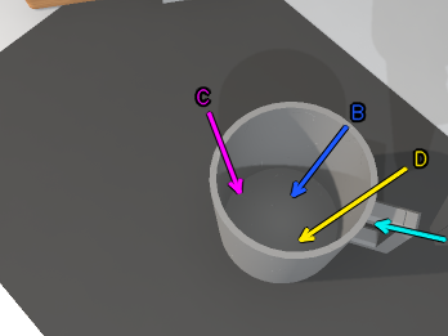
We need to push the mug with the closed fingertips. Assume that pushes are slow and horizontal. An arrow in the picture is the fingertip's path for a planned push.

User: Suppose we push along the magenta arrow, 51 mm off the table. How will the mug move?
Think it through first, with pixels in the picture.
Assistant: The push goes from [209, 113] to [239, 191].
In the picture, it goes mostly down.
The center of mass is at [293, 209]. Projected to the push's height, it's at [296, 200].
The push's line passes left of the center of mass.
Pushing down, left of the center of mass, turns it counterclockwise.
Answer: It slides, and turns counterclockwise by about 25° (seen from above).
